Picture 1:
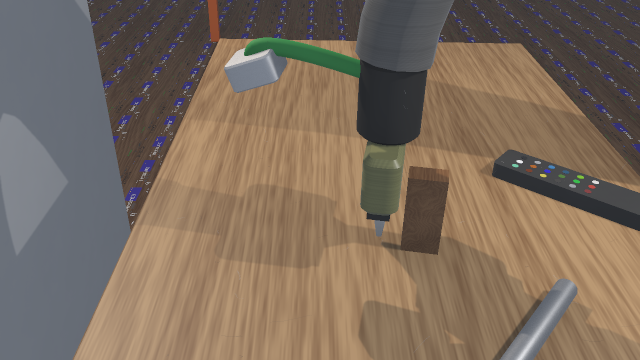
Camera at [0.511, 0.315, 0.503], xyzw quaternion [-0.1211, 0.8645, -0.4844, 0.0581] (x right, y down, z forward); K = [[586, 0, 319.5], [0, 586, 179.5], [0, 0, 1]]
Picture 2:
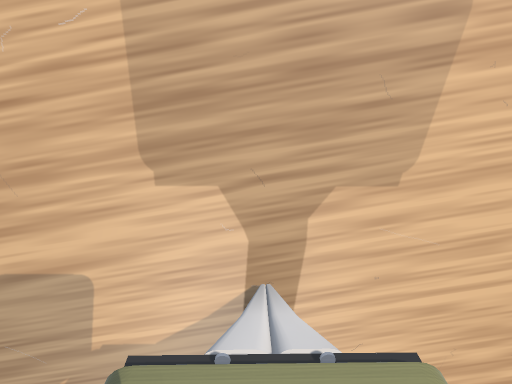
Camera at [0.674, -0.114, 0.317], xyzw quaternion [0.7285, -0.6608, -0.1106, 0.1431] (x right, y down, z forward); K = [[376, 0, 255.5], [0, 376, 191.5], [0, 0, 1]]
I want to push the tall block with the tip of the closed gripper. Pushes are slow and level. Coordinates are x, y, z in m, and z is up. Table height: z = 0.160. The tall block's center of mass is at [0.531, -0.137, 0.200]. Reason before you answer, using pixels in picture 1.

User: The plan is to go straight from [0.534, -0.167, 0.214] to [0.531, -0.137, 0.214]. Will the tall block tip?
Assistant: Center of mass: [423, 211]
Path: [427, 180] to [426, 197]
The push is 0.054 m up, and the edge of the base is 0.011 m past the center of mass.
Tipping takes table friction over about 0.2, and most tables have more.
Answer: Yes
